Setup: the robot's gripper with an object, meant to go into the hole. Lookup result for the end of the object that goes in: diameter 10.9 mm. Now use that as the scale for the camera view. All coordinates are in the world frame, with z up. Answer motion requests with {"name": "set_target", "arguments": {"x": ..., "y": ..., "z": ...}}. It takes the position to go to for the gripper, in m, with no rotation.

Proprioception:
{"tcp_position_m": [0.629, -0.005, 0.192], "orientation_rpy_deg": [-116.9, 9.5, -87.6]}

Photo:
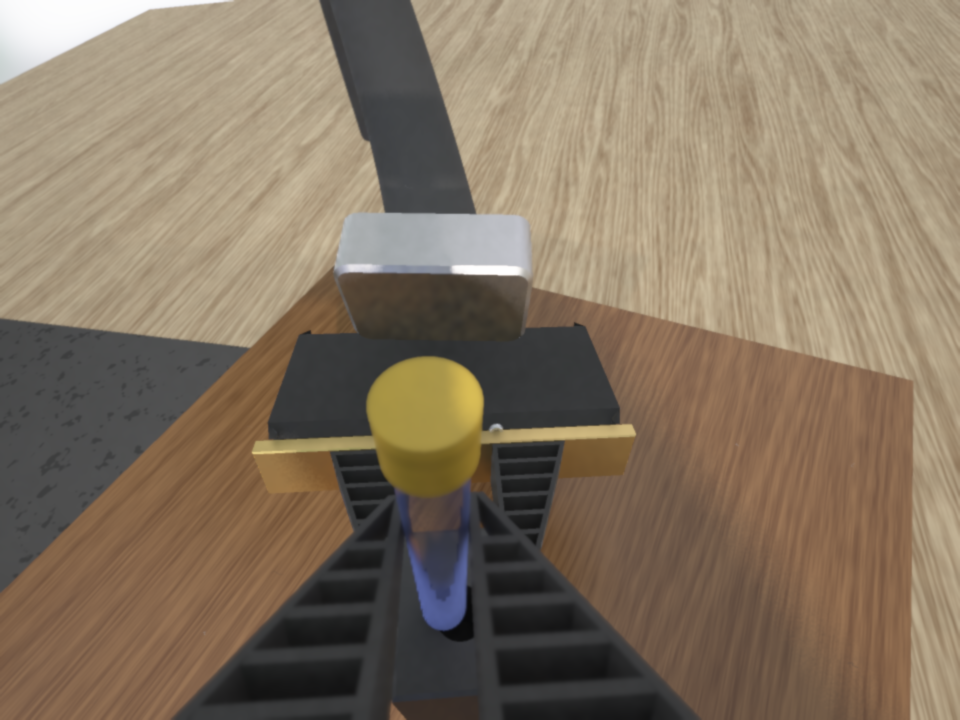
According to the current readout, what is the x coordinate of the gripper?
0.629
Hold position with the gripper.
{"name": "set_target", "arguments": {"x": 0.629, "y": -0.005, "z": 0.192}}
